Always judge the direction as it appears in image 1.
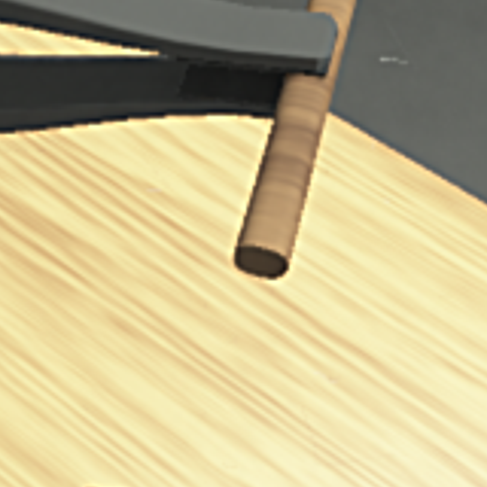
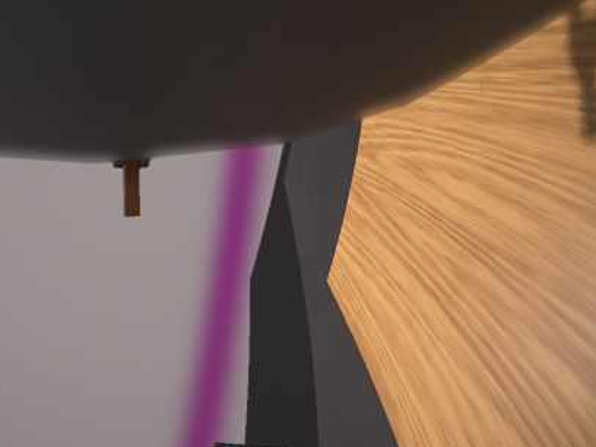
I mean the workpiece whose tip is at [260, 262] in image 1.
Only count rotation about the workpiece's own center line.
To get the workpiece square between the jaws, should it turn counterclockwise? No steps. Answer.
Yes

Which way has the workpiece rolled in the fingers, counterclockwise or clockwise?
Clockwise
